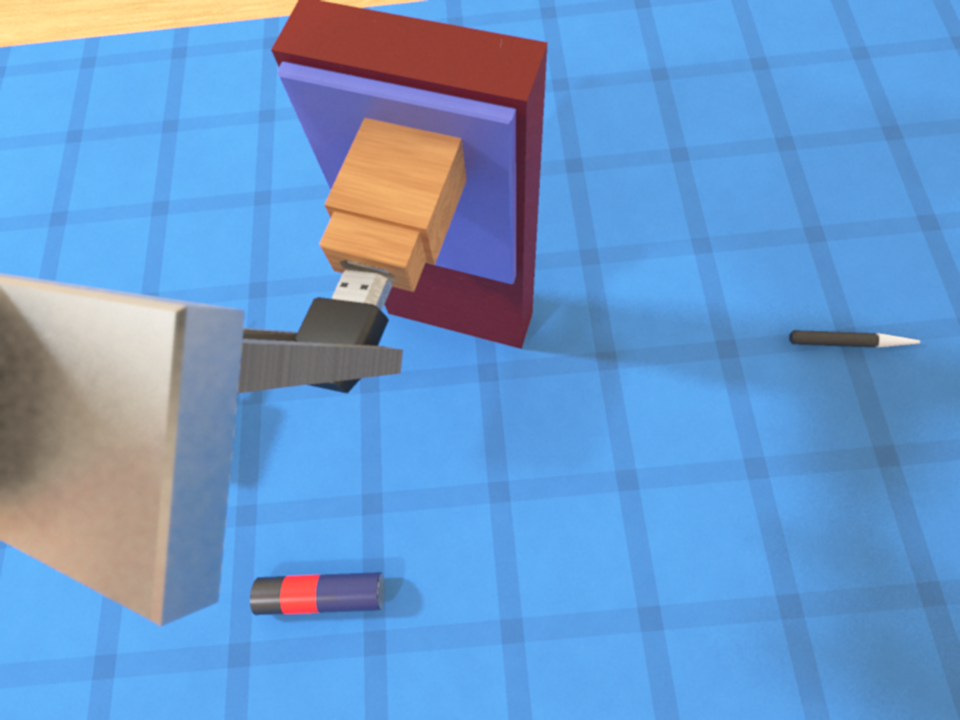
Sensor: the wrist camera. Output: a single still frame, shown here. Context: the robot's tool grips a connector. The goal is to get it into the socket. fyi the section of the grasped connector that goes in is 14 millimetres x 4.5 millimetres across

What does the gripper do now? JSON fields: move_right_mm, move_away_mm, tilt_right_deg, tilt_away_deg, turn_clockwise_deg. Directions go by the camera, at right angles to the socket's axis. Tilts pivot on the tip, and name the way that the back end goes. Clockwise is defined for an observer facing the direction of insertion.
{"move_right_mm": -0.3, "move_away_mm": 0.1, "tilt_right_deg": 2, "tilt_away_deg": 0, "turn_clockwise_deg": 20}
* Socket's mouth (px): x=367, y=269
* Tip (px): x=365, y=276
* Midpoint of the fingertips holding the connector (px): x=347, y=351
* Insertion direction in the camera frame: [0.30, -0.90, 0.33]
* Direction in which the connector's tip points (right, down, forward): [0.32, -0.89, 0.33]
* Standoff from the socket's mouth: 1.8 mm
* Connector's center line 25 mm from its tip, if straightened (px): x=327, y=367
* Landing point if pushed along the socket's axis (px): x=368, y=270
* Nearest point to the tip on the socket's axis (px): x=364, y=275
